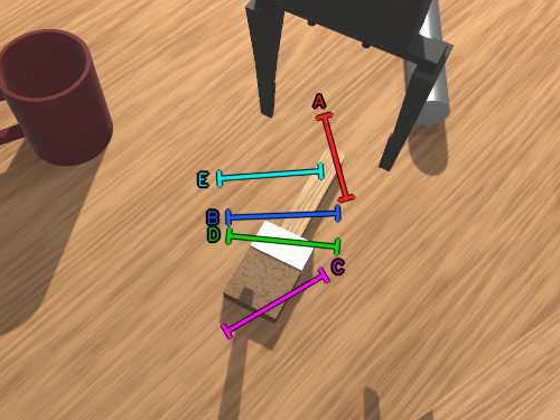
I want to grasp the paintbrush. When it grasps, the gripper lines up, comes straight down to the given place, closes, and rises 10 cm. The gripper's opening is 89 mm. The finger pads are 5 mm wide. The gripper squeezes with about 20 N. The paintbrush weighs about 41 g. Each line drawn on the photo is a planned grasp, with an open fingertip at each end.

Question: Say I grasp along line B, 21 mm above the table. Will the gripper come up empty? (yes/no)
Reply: yes
